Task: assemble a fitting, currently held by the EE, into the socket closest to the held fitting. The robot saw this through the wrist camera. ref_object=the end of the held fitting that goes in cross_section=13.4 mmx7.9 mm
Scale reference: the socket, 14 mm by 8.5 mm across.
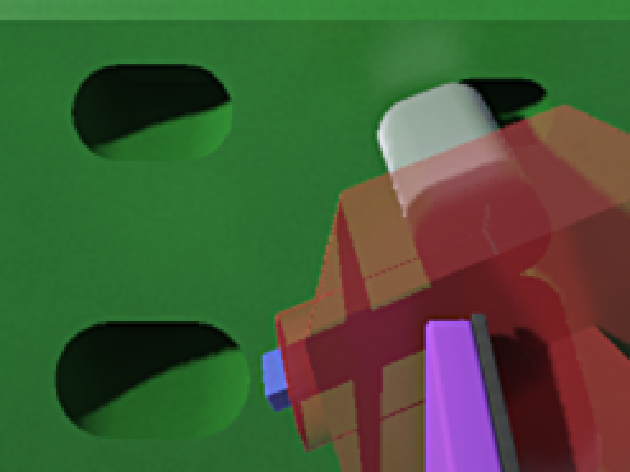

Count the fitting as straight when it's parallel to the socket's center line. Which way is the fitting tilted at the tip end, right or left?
Left
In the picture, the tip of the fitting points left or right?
left
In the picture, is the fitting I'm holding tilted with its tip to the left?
Yes
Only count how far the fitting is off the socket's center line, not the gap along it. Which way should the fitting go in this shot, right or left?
It should go right.
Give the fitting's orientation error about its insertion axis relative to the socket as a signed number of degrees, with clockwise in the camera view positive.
-16°
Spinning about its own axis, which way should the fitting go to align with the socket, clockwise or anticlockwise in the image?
It should go clockwise.
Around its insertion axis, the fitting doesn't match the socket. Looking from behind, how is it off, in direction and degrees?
Counter-clockwise by 16°
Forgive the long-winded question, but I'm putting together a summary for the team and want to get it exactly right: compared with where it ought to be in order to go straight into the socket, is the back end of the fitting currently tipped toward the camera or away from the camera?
Away
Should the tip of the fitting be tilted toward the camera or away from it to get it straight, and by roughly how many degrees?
Away from the camera, 3°
